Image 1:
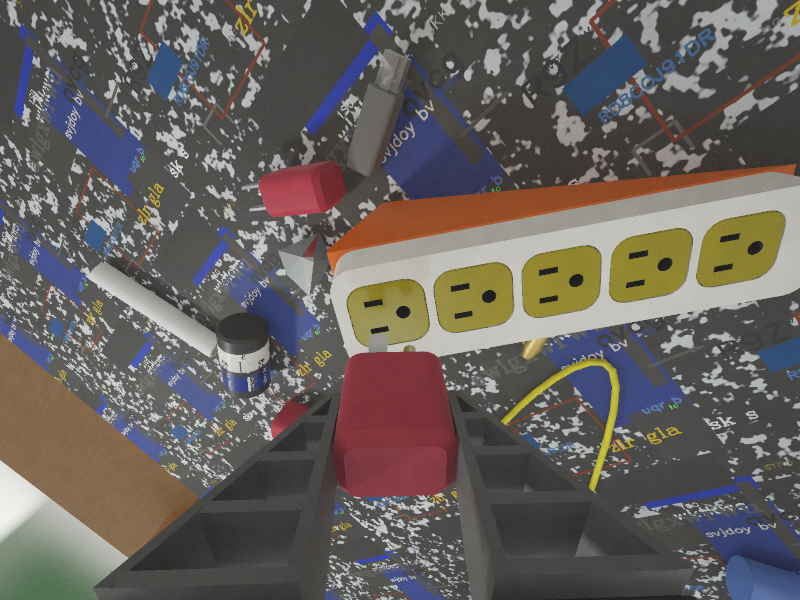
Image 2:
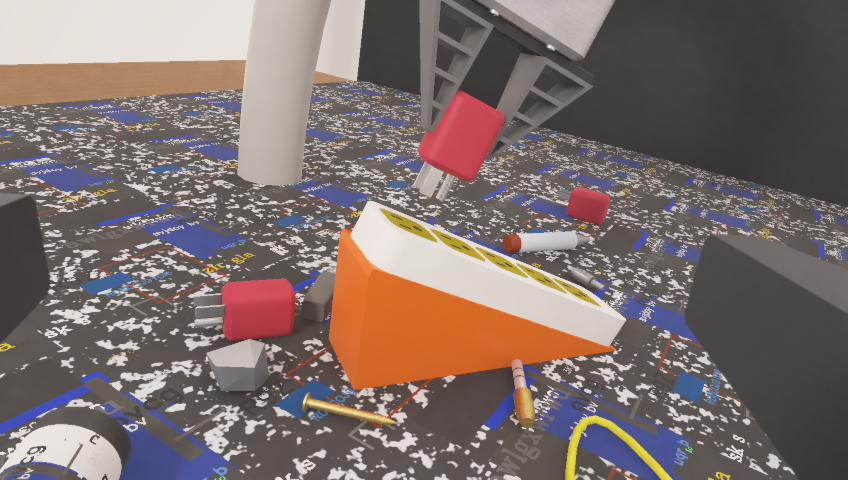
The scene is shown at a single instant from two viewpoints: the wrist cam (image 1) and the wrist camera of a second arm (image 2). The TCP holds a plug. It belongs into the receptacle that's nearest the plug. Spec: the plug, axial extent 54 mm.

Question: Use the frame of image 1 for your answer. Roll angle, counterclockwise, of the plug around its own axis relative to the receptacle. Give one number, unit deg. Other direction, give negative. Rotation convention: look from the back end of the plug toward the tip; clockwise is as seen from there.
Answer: -9.8
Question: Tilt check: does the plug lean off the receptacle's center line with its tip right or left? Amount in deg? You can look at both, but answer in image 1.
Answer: right, 1.4°
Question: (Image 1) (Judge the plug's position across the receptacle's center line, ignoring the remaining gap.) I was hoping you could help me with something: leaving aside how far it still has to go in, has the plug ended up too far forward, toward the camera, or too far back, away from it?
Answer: back
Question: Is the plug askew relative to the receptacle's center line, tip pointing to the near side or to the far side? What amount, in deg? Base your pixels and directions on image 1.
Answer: far side, 1.1°
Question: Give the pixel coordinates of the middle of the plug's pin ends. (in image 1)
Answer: (393, 350)
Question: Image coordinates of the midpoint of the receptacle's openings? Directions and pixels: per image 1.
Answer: (389, 314)
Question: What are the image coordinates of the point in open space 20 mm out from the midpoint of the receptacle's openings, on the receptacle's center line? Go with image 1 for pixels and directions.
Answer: (390, 342)
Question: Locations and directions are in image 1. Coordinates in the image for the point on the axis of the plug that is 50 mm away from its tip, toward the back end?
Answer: (395, 460)
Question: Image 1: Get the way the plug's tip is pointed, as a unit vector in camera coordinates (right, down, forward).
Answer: [-0.03, -0.45, 0.89]
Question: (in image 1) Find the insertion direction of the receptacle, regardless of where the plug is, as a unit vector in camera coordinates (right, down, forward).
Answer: [-0.05, -0.46, 0.89]
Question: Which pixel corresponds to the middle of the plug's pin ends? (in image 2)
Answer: (429, 195)
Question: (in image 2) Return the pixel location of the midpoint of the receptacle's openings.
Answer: (408, 225)
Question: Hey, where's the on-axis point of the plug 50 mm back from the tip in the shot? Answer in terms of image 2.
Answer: (474, 107)
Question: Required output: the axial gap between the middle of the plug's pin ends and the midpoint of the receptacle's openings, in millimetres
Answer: 20 mm
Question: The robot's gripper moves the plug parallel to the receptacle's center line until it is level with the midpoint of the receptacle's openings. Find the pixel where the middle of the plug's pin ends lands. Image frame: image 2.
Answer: (412, 228)
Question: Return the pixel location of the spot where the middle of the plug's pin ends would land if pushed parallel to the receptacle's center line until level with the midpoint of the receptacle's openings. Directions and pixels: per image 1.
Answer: (391, 322)
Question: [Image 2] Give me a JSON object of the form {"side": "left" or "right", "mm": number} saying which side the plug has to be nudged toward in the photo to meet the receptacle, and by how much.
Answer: {"side": "left", "mm": 2}
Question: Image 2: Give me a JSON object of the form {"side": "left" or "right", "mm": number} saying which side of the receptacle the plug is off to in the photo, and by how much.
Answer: {"side": "right", "mm": 2}
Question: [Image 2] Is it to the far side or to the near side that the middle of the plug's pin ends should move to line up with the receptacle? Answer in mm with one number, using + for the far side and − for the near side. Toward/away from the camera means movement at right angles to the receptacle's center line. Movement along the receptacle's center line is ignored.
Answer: +3
